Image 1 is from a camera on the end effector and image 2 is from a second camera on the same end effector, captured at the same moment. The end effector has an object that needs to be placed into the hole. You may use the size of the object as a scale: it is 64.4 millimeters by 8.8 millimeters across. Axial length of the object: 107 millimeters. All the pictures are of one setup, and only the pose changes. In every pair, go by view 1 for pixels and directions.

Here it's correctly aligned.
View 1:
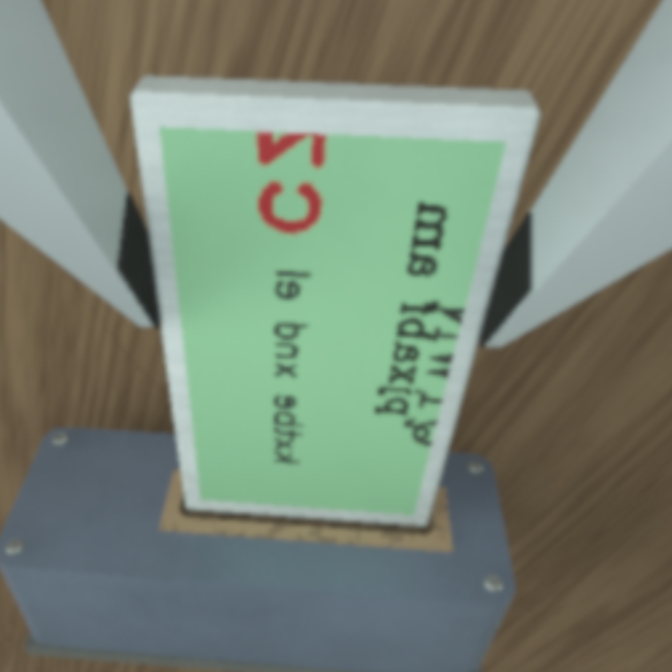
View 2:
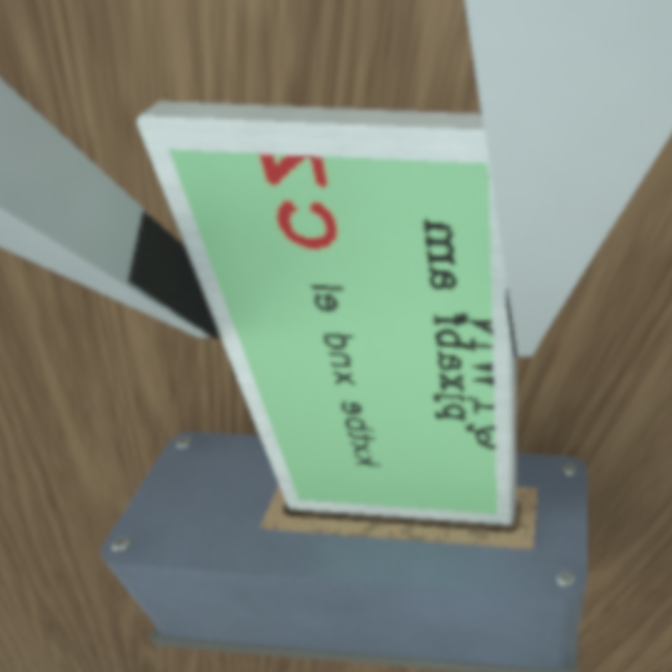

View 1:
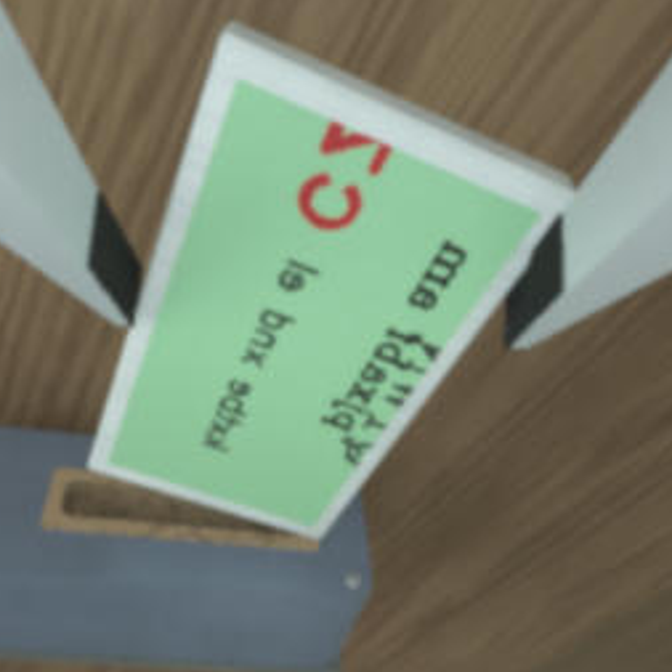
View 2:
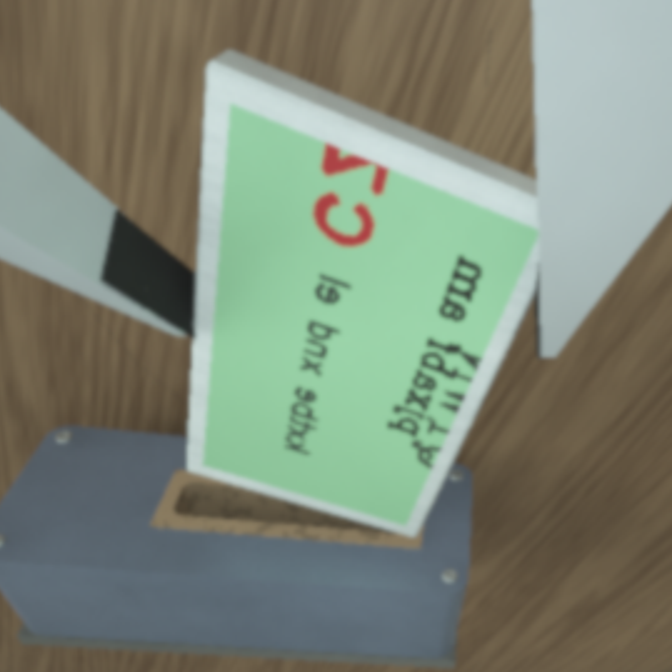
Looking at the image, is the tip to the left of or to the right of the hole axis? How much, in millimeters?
5.9 mm right
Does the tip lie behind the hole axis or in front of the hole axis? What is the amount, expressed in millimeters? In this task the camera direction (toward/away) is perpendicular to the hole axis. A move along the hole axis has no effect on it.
5.4 mm in front
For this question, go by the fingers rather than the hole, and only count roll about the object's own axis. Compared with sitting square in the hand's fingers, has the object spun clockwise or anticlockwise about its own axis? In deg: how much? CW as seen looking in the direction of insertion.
0.3 degrees anticlockwise
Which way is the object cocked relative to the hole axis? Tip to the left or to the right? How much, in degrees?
11.8 degrees left
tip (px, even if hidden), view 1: (210, 494)
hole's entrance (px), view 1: (186, 508)
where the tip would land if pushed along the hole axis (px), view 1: (204, 526)

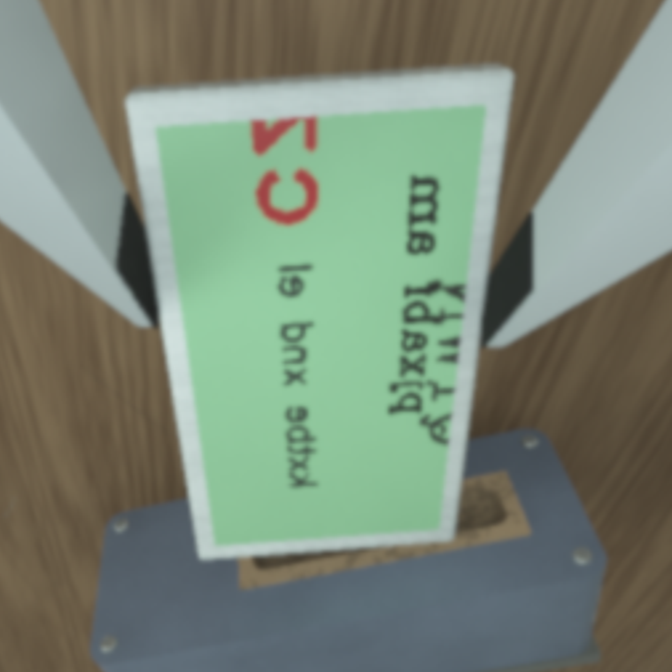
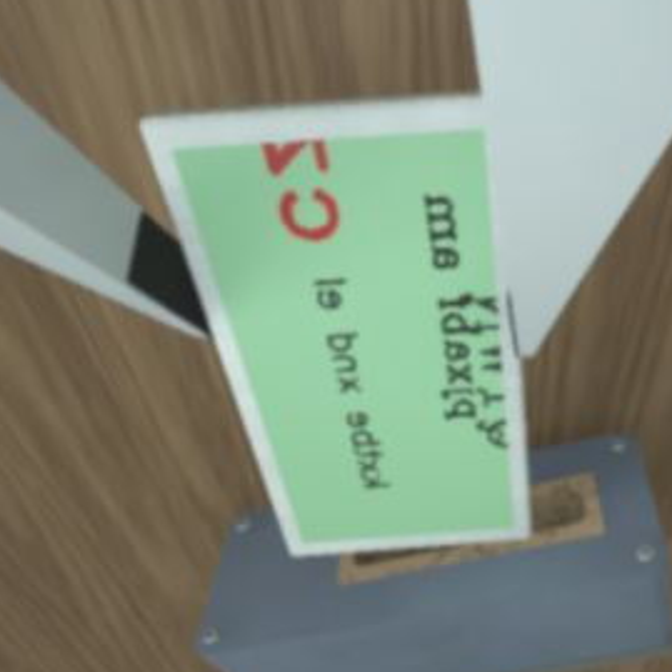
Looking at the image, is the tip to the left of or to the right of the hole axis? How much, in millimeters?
13.3 mm left
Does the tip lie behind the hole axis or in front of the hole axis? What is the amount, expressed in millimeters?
5.6 mm in front
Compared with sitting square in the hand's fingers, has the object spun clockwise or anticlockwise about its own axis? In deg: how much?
7.5 degrees anticlockwise
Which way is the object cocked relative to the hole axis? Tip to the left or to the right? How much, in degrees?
11.1 degrees left
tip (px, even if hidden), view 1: (325, 540)
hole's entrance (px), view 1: (375, 528)
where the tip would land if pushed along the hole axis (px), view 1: (331, 557)
